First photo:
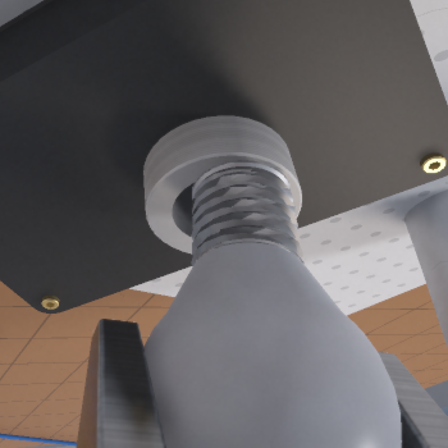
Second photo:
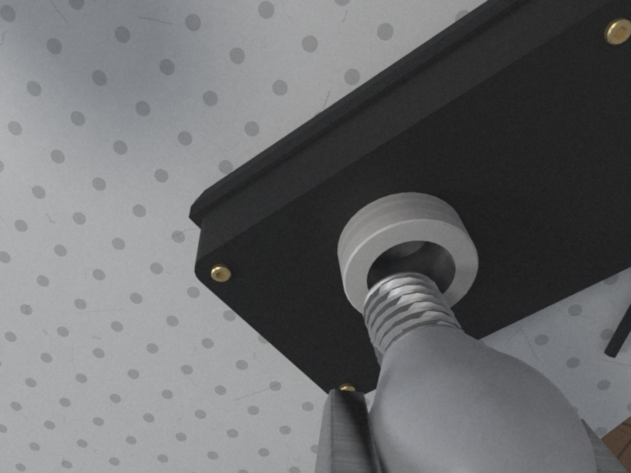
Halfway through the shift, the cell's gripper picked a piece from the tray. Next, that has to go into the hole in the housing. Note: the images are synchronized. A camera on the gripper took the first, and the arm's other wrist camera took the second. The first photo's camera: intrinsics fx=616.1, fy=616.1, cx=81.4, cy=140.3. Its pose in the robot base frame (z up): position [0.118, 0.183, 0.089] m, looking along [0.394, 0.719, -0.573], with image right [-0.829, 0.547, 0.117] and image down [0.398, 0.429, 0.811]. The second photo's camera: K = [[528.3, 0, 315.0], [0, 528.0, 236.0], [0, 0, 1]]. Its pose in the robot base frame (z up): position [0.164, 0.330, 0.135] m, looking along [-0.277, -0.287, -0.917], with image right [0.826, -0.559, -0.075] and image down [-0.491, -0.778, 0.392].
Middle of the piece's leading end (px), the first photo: (240, 190)
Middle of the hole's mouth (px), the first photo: (223, 210)
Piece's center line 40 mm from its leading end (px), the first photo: (260, 431)
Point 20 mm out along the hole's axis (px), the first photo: (240, 306)
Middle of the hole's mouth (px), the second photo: (411, 276)
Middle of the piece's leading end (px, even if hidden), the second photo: (399, 302)
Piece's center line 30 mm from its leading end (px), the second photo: (454, 420)
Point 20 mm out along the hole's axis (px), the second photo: (437, 351)
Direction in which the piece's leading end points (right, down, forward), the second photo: [-0.16, -0.53, 0.83]
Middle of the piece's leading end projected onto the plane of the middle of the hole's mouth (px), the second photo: (398, 299)
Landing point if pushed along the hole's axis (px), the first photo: (239, 186)
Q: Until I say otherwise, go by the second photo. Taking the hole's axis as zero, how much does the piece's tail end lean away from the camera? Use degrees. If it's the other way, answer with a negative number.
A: -2
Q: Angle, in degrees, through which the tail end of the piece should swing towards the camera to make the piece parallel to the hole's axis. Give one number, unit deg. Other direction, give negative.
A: -2
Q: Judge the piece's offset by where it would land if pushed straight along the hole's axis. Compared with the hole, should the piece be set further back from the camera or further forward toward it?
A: Further forward
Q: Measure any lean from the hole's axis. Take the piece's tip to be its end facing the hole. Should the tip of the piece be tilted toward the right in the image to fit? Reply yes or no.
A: yes
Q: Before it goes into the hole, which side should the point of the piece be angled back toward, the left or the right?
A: It should be angled back toward the right.
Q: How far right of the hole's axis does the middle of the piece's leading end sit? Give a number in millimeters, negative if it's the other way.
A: -3.8
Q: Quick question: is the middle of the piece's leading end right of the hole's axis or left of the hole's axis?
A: Left
